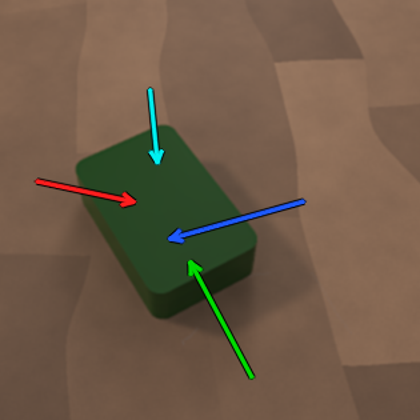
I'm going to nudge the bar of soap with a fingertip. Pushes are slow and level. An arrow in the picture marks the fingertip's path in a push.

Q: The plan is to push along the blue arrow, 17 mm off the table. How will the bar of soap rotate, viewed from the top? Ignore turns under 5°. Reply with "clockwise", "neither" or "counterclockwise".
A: clockwise
